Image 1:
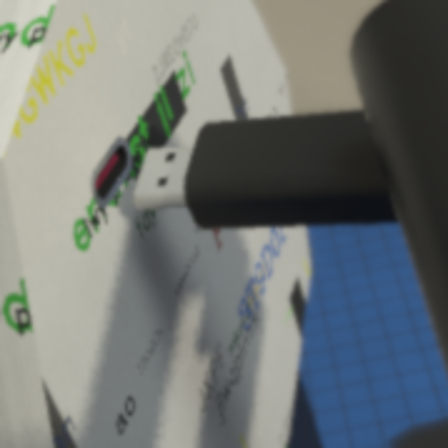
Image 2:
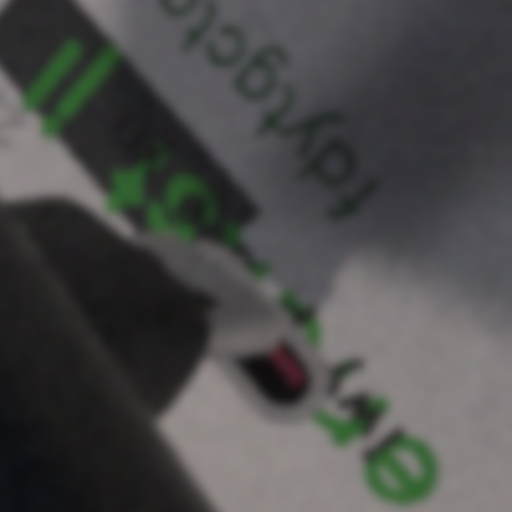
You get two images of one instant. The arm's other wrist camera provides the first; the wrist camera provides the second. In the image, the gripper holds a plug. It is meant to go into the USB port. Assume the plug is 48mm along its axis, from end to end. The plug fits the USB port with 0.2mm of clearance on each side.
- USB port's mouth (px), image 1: [111, 171]
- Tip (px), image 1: [142, 178]
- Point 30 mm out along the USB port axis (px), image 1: [385, 148]
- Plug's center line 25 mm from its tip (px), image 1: [369, 165]
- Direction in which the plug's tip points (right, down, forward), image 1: [-0.89, 0.04, 0.44]
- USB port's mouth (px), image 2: [244, 332]
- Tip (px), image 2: [215, 290]
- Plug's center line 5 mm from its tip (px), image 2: [136, 301]
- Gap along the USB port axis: 2.5 mm
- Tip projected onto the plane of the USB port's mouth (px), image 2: [254, 281]
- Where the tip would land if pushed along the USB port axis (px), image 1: [123, 180]
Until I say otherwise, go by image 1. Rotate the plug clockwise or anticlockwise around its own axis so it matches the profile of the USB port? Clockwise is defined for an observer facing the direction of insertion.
Clockwise
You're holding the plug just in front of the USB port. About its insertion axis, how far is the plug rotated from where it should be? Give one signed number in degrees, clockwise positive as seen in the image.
-14°
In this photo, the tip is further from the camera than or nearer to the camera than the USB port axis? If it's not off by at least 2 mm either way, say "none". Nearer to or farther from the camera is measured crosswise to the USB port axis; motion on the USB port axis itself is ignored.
Further
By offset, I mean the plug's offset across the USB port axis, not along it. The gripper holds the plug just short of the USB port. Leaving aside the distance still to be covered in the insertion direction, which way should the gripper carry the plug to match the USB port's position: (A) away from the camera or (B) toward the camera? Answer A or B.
B
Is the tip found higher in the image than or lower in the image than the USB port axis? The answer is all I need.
Lower
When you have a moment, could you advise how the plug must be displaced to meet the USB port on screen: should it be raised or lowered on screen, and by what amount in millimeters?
Raised, 1.1 mm
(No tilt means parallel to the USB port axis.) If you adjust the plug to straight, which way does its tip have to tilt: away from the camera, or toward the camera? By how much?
Away from the camera, 3 degrees
